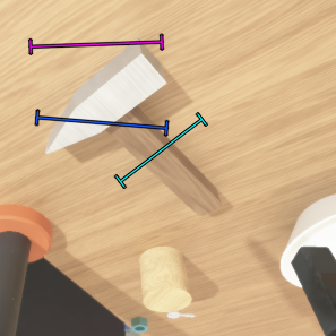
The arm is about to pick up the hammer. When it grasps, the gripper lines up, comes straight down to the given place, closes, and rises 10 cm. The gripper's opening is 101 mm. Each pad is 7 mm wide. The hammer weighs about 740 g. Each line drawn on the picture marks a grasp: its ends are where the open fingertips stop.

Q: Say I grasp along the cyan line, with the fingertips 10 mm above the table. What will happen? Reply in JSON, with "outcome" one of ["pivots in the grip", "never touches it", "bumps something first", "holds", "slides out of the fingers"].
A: {"outcome": "pivots in the grip"}
